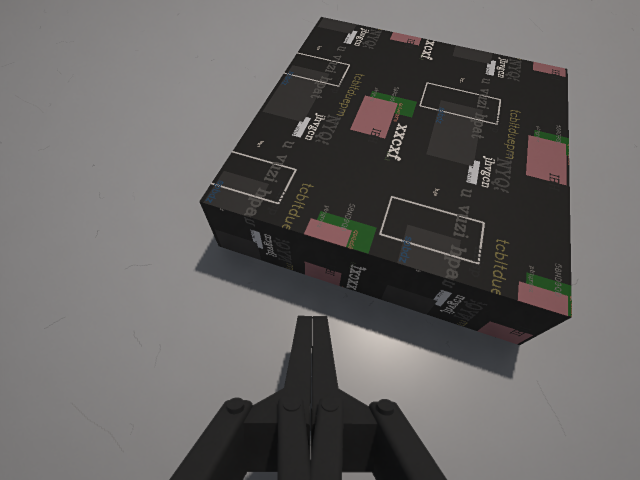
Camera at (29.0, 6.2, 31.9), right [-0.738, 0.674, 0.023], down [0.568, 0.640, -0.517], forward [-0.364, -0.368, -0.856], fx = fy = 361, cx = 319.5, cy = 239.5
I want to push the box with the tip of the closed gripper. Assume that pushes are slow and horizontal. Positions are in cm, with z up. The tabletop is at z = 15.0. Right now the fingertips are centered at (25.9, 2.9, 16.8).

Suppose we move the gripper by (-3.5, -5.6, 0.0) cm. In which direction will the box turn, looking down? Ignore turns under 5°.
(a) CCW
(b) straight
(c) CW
c
